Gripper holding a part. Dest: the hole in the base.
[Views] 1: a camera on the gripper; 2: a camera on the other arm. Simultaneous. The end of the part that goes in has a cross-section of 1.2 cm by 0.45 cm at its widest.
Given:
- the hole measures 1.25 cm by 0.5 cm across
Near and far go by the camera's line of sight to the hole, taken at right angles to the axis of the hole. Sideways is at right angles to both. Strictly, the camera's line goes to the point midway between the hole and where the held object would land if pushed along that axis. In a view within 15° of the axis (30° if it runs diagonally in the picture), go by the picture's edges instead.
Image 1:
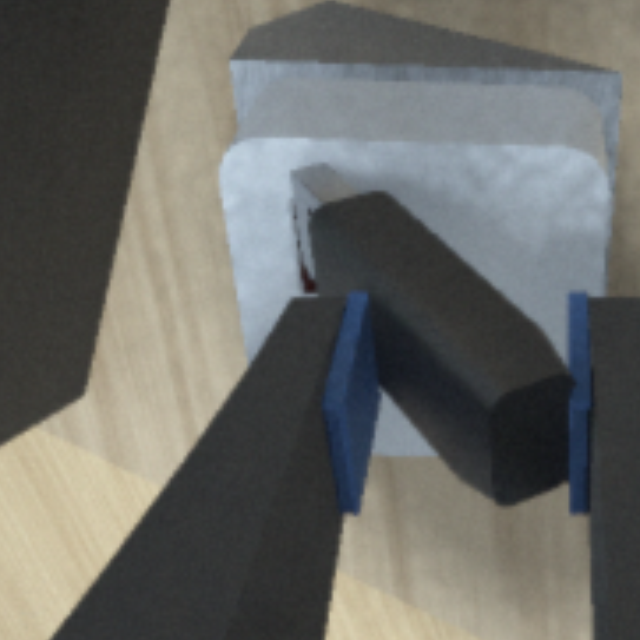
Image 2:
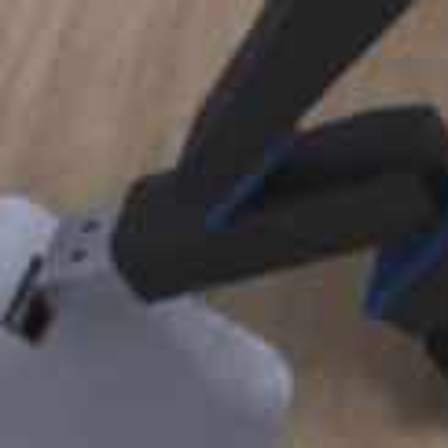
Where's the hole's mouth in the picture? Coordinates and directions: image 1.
(318, 248)
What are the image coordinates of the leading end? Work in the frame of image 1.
(314, 213)
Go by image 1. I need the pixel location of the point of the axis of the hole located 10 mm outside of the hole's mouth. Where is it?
(304, 292)
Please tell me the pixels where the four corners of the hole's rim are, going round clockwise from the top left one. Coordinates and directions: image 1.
(292, 200), (335, 201), (344, 294), (302, 293)
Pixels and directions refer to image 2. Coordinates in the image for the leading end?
(54, 265)
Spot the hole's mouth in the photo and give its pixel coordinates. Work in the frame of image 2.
(36, 299)
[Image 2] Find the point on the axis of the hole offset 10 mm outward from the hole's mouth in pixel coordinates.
(73, 252)
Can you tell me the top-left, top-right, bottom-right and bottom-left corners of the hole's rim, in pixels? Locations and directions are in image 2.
(34, 254), (69, 275), (37, 345), (1, 323)
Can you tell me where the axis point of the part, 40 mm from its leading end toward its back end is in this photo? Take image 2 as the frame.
(356, 182)
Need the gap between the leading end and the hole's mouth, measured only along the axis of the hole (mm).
1.2 mm
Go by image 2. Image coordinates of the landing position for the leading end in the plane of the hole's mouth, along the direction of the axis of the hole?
(50, 271)
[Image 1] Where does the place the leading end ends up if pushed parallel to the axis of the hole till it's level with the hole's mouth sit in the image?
(316, 209)
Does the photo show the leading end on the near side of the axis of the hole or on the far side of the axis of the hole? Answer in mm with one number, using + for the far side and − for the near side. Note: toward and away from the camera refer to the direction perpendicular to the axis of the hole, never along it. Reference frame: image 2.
5.1
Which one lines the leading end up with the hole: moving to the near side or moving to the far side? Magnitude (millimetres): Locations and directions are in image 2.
near side, 5.1 mm
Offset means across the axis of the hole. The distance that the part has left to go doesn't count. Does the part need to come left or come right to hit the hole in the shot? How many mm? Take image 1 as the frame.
Right, 1.8 mm
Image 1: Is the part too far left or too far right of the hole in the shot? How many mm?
Left, 1.8 mm
